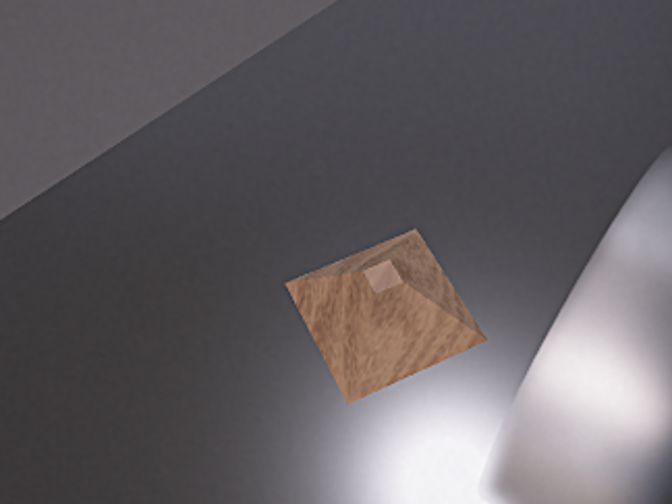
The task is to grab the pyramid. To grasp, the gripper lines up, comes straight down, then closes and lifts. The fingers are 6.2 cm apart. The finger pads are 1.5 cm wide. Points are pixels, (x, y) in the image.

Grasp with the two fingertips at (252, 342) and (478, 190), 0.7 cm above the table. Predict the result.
It slips out of the fingers as they lift.
